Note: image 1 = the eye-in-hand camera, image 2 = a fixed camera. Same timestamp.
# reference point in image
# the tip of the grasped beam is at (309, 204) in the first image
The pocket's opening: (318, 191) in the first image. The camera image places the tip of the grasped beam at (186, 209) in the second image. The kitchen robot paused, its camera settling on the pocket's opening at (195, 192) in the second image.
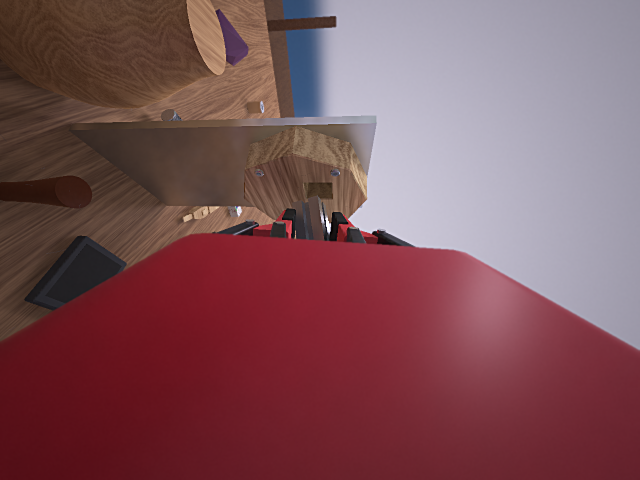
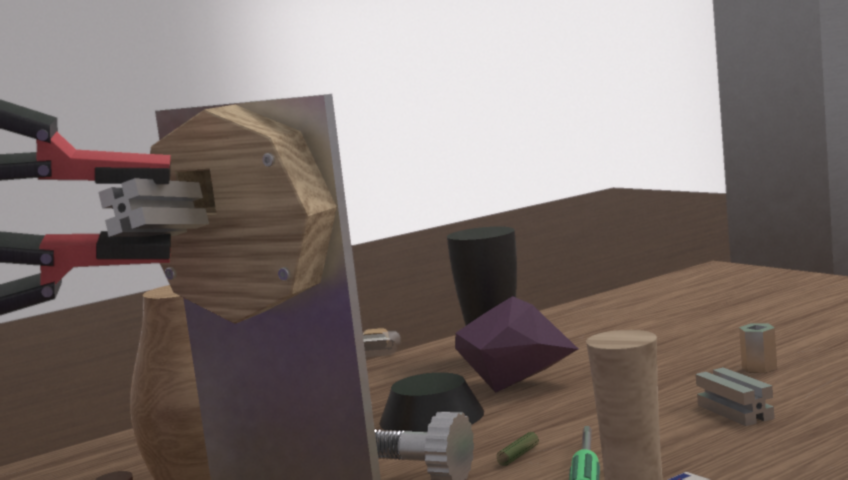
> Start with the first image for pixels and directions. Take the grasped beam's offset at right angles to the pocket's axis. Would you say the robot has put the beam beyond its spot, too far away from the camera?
Yes

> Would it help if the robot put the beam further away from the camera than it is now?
No

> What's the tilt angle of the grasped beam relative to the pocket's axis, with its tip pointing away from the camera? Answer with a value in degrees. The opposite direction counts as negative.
-6

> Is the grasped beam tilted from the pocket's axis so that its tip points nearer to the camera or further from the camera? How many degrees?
nearer, 6°

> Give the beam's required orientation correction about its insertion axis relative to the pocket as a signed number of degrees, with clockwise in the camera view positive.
14°

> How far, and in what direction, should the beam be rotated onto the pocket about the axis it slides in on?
14 degrees clockwise

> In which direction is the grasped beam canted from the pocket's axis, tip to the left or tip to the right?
left

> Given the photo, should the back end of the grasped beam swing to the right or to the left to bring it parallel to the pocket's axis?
left

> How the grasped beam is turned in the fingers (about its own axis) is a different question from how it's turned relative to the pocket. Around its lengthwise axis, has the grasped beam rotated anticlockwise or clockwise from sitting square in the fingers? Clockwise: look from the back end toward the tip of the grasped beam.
anticlockwise
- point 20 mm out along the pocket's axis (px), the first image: (316, 214)
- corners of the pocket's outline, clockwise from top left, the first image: (303, 183), (331, 183), (332, 198), (306, 198)
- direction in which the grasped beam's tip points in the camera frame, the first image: [-0.14, -0.95, 0.27]
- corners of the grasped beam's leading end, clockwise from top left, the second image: (164, 194), (199, 182), (209, 224), (174, 235)
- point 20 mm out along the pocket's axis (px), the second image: (166, 199)
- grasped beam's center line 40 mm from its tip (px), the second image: (132, 208)
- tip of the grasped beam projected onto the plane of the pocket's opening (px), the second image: (200, 205)
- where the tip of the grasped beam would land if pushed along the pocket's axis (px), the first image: (310, 192)
